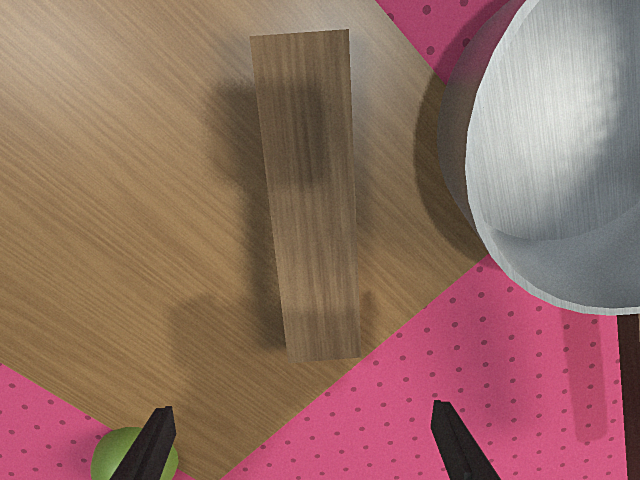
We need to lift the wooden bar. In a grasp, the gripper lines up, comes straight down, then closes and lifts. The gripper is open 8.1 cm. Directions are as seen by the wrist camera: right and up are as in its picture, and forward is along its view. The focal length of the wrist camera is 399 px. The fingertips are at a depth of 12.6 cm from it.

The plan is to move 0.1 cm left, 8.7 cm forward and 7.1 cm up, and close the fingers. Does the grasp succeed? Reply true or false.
true

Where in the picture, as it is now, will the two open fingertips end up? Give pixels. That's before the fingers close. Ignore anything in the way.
(233, 211) and (384, 211)
